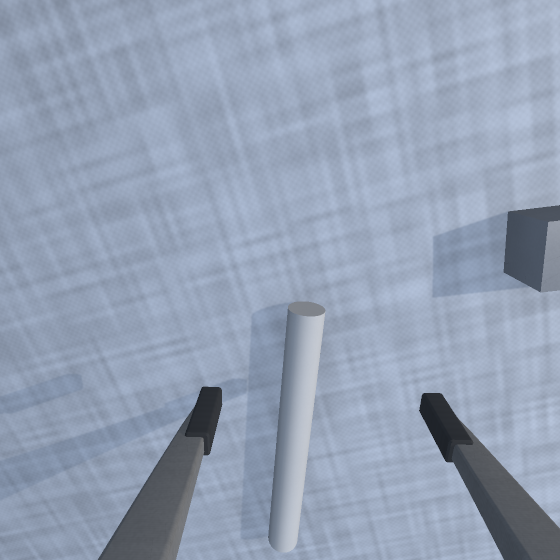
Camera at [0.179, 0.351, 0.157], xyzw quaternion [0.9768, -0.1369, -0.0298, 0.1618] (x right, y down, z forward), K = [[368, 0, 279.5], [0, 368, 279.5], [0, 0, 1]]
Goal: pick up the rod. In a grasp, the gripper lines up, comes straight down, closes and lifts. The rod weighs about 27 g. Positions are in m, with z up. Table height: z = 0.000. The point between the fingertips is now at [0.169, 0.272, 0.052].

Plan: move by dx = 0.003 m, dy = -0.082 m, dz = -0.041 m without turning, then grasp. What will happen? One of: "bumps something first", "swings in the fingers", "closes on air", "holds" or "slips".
bumps something first
